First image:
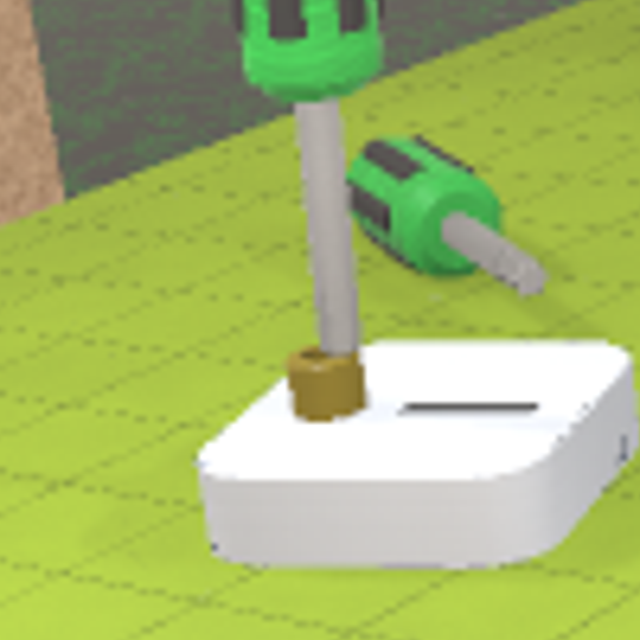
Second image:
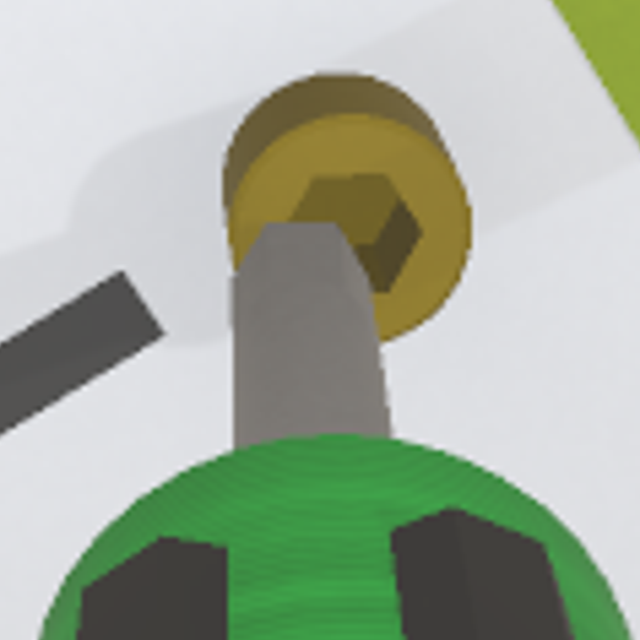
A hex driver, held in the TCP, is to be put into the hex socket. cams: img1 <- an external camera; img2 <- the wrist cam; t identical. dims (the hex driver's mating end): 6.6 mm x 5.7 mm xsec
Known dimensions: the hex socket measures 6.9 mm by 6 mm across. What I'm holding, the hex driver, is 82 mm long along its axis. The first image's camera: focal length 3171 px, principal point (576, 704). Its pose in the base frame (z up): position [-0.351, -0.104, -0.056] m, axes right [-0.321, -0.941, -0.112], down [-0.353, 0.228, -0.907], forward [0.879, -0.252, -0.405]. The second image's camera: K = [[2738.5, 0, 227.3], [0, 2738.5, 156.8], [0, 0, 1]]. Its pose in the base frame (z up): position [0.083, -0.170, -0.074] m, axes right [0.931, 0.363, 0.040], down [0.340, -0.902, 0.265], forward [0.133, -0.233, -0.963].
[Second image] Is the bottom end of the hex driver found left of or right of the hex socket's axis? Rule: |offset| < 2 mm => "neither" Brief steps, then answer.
Tip at (300, 275), hex socket at (351, 235)
Gap along the axis ≈ 0.4 mm
Pushed straight in, it lands at (299, 273)
Its miss has a component of 59.2 px left
Scale that way ≈ 20.81 px/mm
Offset = 59.2 / 20.81 = 2.8 mm
So: Left
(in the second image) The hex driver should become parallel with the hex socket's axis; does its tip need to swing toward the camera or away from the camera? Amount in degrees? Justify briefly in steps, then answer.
If it were straight, the hex driver would be seen about 18° from end-on
It's seen about 20° from end-on
Its back end leans 20 - 18 = 2° away from the camera, so its tip points toward the camera
So: Away, 2°
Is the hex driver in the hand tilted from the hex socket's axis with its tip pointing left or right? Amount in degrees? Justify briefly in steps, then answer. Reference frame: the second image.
Tip at (300, 275)
30 mm back along its center line: (320, 544)
If it were straight, that would be at (353, 521)
The difference has a component of 37.2 px left
At about 26.69 px/mm, that's 37.2 / 26.69 = 1.4 mm
Its back end leans asin(1.4 / 30) = 3° that way, so its tip points right
So: Right, 3°
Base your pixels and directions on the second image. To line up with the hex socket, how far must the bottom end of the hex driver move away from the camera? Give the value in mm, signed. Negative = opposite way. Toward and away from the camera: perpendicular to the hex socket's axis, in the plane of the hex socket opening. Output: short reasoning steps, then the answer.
The second image: tip at (300, 275), hex socket at (351, 235)
The first image: tip at (341, 350), hex socket at (322, 353)
Let g be the gap along the axis, d the offset away from the second image's camera, and s the offset to the right in the second image
s ≈ -2.8 mm
In the second image it looks 1.2 mm out along the axis: 0.3 g + 0.95 d + 0.03 s = 1.2
In the first image it looks 0.1 mm out along the axis: 0.96 g + 0.22 d + 0.2 s = 0.1
Solving: g = 0.4 mm, d = 1.2 mm
So: -1.2
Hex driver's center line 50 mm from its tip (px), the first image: (309, 25)
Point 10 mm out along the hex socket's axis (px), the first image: (313, 291)
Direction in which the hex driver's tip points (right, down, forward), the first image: [0.06, 0.91, 0.42]
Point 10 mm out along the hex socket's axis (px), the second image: (370, 301)
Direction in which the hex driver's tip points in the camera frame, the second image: [0.00, -0.29, 0.96]
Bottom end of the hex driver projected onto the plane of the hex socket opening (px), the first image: (341, 353)
